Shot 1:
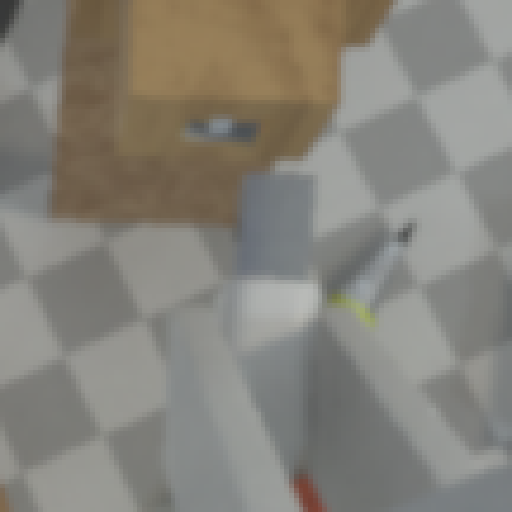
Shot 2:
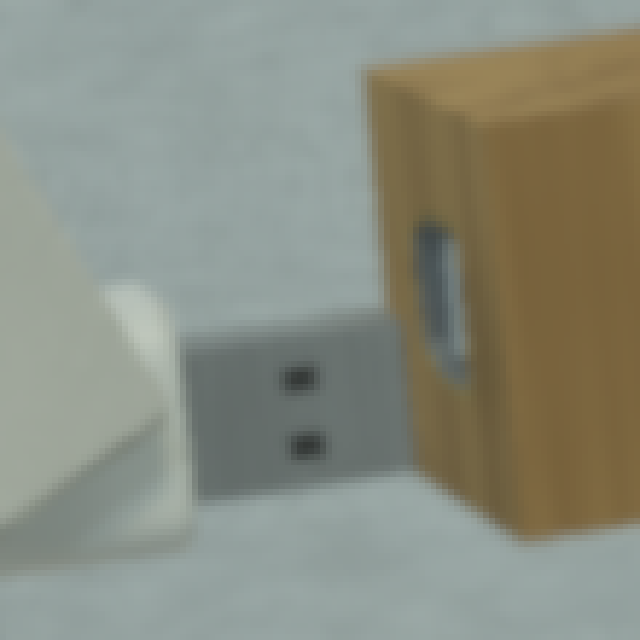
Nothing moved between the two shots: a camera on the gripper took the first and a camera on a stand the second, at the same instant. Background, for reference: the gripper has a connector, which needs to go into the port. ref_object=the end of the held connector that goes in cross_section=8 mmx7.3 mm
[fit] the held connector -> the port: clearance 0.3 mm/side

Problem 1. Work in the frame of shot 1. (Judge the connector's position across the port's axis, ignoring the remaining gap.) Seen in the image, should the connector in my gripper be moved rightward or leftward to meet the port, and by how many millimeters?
Leftward, 5.9 mm

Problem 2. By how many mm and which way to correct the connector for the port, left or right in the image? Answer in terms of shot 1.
5.9 mm left

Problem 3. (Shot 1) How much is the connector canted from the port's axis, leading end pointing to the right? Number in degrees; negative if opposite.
+4

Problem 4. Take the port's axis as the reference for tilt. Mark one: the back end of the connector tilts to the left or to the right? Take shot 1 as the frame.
left

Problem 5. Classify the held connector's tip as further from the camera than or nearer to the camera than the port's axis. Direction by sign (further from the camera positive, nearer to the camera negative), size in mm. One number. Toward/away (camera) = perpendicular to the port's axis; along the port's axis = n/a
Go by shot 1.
+3.4

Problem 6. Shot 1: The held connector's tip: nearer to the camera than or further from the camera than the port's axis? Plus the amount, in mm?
further, 3.4 mm
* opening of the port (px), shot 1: (221, 131)
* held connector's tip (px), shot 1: (276, 181)
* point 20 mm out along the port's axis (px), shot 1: (218, 314)
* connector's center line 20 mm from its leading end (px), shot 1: (261, 363)
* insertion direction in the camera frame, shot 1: [0.03, -0.99, 0.13]
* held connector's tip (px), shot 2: (395, 382)
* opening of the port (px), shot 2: (440, 300)
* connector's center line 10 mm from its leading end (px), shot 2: (207, 410)
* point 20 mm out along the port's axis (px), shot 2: (75, 356)
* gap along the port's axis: 4.7 mm
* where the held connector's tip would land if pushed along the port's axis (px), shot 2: (481, 368)
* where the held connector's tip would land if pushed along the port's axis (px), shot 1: (276, 139)

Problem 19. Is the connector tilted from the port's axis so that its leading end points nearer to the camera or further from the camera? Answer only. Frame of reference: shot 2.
nearer
